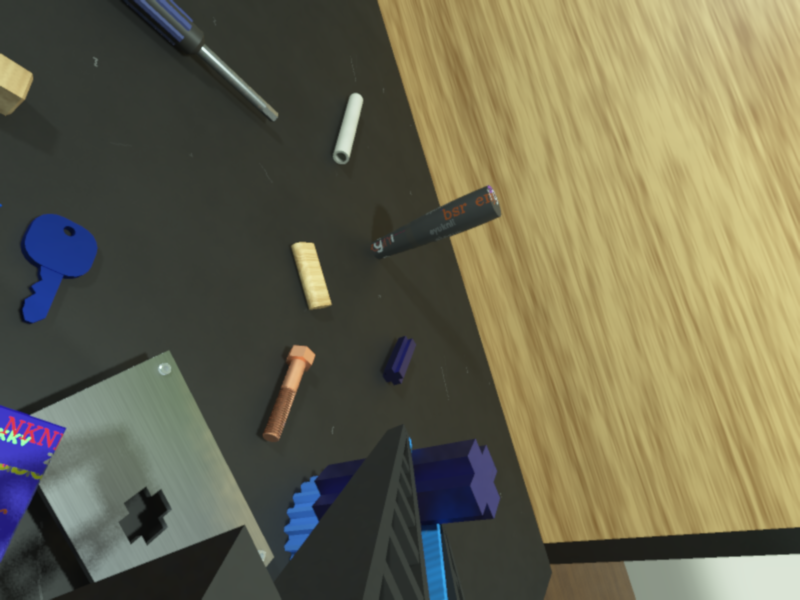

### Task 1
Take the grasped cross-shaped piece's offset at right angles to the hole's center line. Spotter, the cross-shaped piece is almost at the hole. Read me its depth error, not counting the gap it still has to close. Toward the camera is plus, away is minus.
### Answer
+3.3 mm

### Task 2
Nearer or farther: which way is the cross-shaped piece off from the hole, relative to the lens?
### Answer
Nearer

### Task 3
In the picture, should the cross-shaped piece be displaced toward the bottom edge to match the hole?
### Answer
No
